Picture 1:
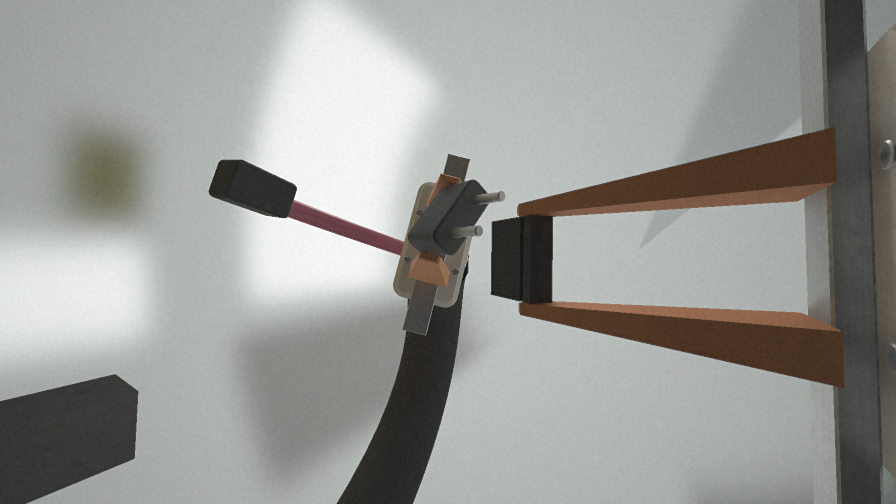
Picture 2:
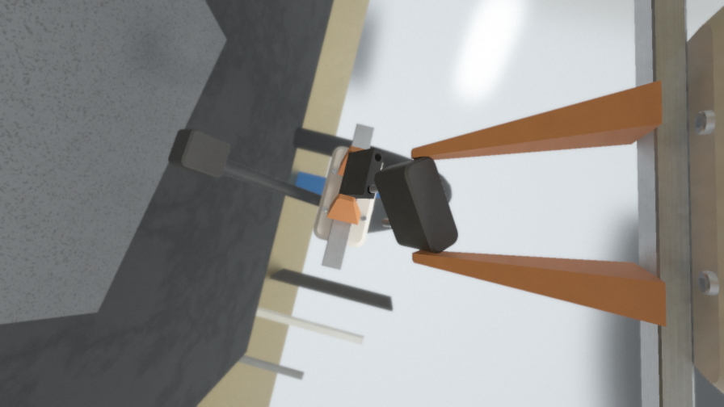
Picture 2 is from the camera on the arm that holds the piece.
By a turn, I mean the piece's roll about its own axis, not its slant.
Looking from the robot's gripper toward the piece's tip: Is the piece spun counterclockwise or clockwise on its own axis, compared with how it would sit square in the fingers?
Counterclockwise
